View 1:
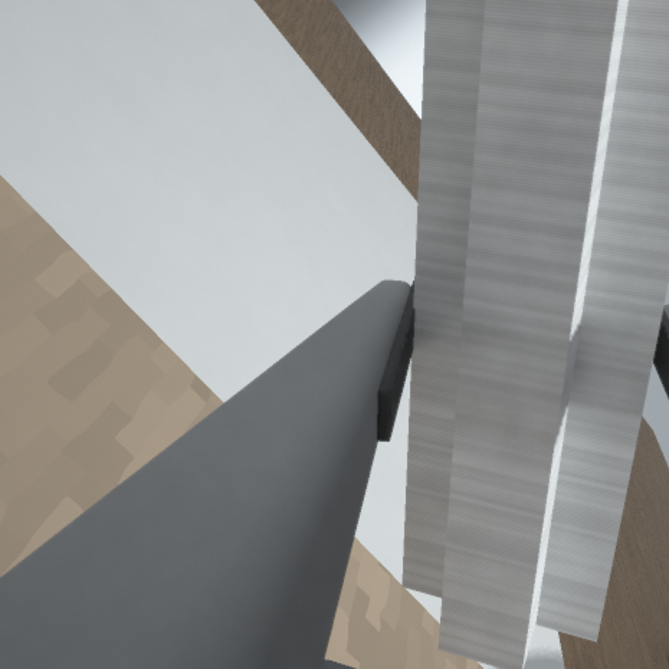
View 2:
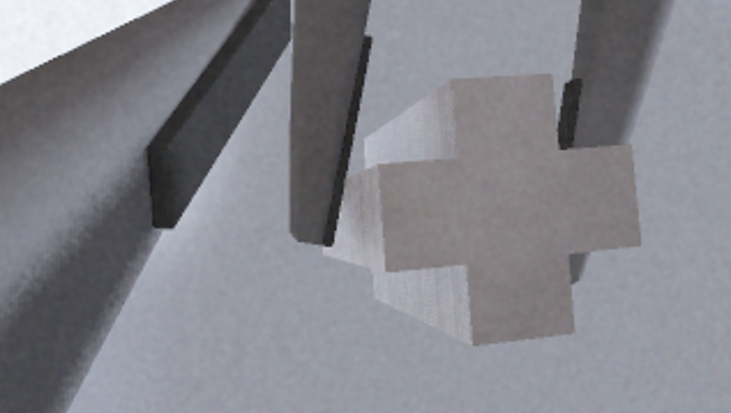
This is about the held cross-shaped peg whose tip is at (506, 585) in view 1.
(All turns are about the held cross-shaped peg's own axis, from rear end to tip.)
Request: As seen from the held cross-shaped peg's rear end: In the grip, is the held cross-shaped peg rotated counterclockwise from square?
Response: No

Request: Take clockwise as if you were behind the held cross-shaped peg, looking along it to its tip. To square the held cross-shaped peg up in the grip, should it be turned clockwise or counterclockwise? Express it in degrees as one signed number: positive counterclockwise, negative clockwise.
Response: 15

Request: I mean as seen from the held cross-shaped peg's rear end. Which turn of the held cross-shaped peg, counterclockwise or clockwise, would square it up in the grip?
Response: Counterclockwise
